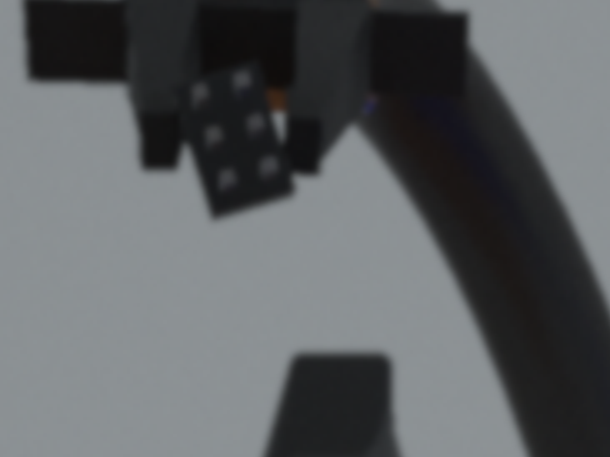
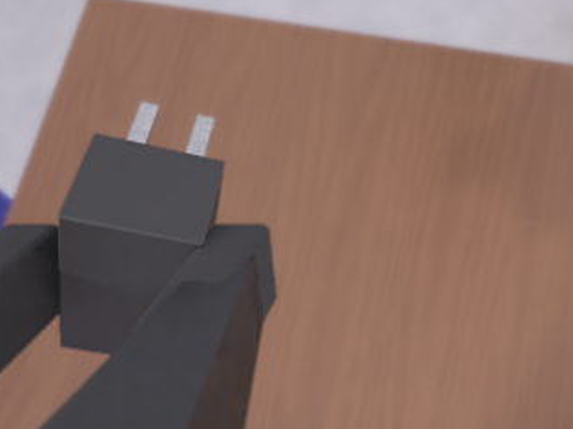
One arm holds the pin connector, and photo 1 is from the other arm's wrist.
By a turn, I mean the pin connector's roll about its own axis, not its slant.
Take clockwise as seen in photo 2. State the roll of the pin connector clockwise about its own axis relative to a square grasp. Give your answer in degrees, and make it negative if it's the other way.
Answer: 18
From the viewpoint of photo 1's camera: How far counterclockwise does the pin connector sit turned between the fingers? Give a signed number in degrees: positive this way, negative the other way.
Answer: 18
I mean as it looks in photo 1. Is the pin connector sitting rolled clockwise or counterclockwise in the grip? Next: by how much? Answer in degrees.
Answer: Counterclockwise, 18 deg
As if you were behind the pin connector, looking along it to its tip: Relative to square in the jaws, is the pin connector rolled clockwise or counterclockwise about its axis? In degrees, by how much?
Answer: Clockwise, 18 deg
